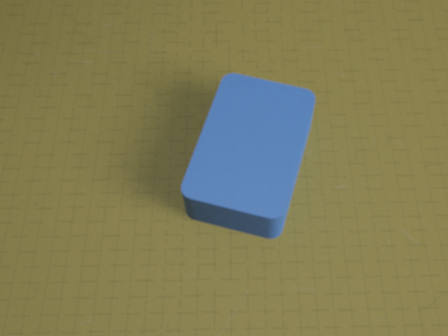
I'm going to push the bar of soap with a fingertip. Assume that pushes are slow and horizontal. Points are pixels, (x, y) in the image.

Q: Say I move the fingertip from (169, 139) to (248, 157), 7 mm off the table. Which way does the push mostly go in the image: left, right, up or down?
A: right

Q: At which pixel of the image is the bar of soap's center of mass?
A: (251, 153)

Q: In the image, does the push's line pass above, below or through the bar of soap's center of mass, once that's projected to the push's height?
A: Through it

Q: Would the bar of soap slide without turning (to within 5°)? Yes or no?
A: Yes
